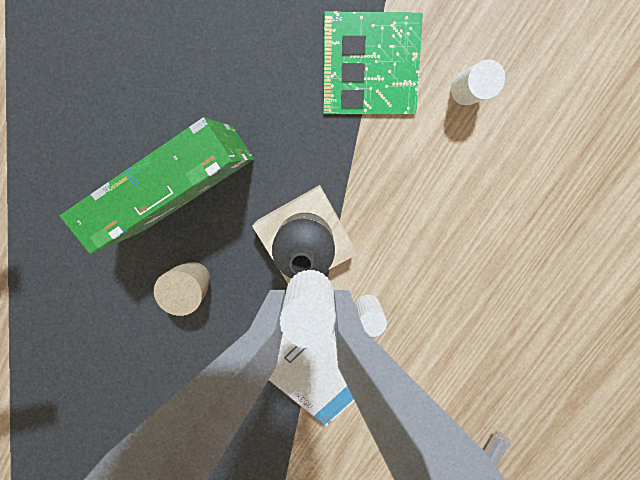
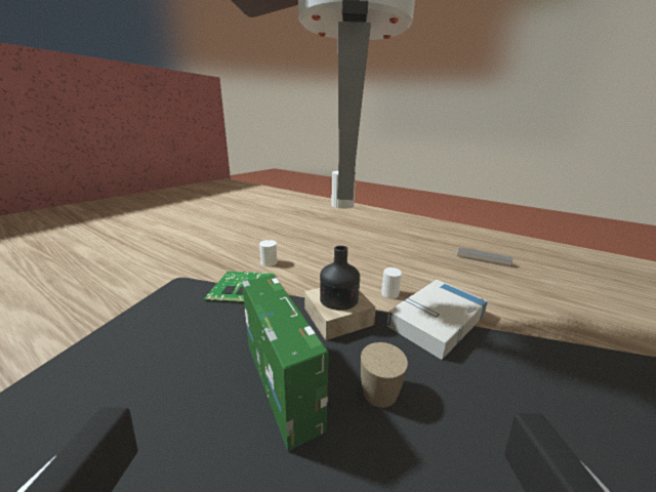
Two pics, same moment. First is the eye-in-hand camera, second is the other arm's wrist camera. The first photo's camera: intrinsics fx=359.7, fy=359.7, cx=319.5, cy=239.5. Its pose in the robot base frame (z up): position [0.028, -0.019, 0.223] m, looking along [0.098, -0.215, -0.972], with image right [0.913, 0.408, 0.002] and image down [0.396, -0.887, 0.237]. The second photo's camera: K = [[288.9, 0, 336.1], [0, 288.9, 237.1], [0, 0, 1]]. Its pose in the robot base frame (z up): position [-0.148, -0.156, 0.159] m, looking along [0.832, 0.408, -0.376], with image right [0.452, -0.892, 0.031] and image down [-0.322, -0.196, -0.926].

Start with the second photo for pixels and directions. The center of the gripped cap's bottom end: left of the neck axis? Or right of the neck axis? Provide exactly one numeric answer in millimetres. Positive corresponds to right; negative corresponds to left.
0.0
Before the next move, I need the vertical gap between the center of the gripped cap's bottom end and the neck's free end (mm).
33.1 mm
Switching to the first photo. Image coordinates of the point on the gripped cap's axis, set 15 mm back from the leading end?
(309, 308)
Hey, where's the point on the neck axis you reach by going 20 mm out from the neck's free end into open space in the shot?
(298, 280)
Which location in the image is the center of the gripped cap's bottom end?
(310, 292)
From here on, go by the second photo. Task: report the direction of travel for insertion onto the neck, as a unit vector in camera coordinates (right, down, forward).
[-0.03, 0.93, 0.38]
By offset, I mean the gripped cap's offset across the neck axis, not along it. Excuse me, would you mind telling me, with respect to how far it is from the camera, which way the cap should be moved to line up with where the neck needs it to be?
Nearer the camera
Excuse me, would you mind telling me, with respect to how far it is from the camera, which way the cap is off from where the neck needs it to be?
Too far from the camera
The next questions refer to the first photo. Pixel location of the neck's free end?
(301, 264)
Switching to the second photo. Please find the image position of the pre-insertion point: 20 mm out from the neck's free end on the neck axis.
(342, 224)
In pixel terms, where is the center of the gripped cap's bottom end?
(342, 205)
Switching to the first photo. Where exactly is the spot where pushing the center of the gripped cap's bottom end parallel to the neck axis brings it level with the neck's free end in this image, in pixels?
(311, 264)
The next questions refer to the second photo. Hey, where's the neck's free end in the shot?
(341, 248)
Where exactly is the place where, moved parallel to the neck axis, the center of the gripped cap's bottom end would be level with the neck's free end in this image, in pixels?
(341, 245)
